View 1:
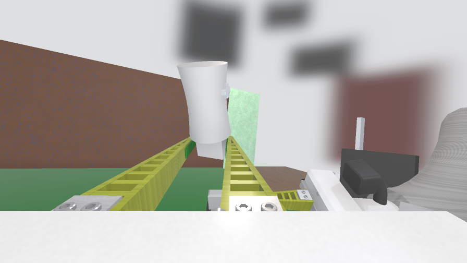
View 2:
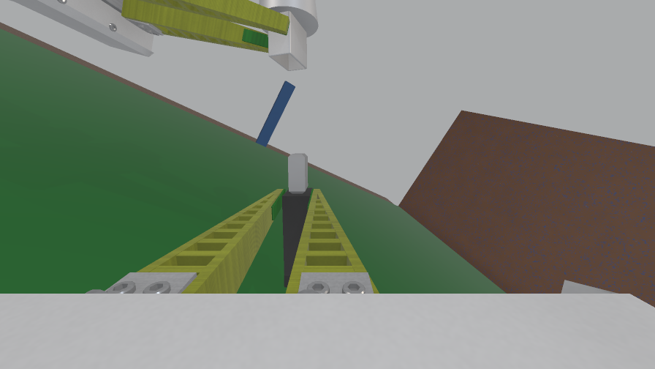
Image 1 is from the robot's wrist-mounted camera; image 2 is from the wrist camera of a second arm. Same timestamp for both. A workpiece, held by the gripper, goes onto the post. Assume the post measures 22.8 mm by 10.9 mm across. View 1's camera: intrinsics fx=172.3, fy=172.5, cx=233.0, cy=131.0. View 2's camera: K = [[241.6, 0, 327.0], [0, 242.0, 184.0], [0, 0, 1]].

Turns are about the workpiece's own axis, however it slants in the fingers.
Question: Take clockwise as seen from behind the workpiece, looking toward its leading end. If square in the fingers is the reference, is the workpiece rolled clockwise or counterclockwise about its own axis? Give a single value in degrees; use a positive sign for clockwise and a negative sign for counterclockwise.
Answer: 18
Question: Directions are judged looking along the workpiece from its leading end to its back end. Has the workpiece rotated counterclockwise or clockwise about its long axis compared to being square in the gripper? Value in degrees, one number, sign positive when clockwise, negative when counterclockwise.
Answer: -18
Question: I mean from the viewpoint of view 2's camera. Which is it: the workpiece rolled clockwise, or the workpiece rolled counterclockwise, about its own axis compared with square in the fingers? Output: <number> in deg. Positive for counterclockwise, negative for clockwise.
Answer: 18
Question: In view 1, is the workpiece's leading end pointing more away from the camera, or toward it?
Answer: away
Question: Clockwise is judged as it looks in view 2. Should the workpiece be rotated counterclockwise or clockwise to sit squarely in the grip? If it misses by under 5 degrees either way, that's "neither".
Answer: clockwise
